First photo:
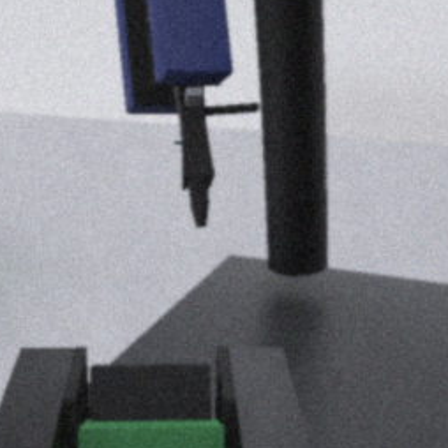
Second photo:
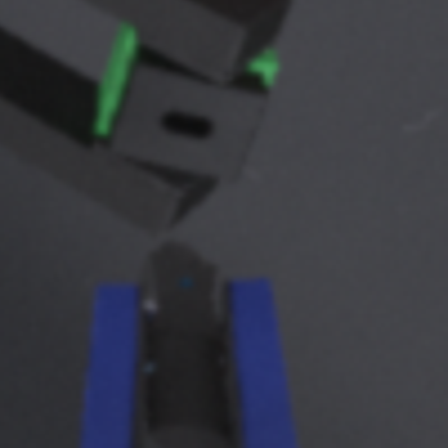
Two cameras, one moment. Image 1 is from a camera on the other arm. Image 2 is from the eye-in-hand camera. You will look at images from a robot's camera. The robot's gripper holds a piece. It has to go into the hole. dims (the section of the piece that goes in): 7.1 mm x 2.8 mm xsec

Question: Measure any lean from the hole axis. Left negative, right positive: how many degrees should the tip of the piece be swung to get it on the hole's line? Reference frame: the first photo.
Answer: -4°

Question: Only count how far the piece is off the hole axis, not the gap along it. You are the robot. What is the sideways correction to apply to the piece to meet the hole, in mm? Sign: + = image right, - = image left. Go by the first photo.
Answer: -8.1 mm

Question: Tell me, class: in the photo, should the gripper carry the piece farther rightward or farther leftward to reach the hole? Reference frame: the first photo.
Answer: It should carry it farther leftward.
